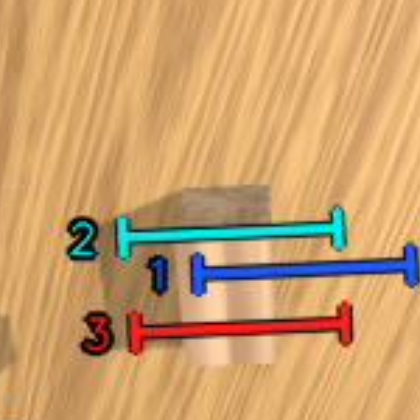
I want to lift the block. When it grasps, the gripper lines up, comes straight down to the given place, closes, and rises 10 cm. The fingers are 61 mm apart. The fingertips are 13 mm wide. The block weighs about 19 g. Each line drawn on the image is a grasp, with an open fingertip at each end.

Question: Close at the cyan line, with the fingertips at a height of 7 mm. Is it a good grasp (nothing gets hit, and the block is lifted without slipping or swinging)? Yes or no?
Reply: Yes
